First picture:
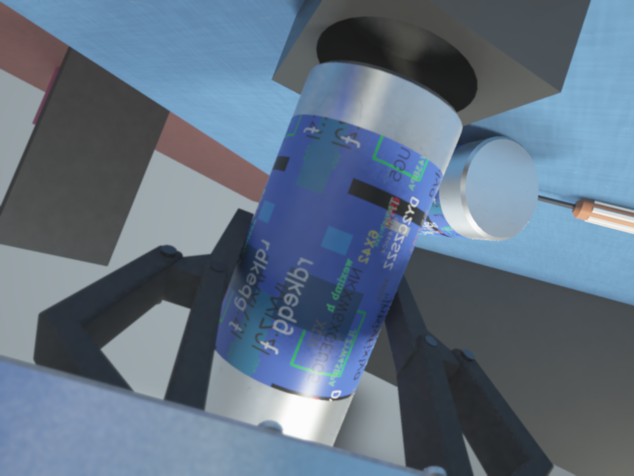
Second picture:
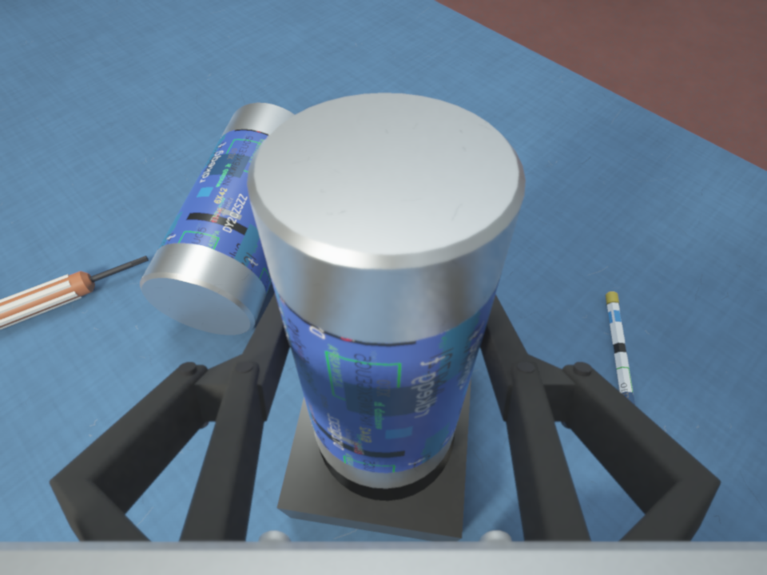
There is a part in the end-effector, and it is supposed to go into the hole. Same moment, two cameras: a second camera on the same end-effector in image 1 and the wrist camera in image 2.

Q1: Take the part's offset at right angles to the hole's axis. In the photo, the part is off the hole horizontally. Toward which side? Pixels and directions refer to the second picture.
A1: The left side
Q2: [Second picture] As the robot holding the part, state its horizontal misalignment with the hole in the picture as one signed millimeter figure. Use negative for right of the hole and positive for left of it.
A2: +0.8 mm
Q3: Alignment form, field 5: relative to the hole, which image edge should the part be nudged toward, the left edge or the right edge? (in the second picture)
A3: Right edge
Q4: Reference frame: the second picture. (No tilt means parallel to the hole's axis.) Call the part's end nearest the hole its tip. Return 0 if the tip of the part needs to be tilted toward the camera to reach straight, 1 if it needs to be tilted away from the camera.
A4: 1
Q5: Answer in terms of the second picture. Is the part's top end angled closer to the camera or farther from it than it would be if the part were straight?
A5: It's angled farther from the camera.
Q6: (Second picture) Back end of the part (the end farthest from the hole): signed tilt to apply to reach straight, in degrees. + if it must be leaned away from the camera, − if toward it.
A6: -7.4°
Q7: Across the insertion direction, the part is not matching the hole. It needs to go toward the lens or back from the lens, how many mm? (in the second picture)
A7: Toward the lens, 1.4 mm.
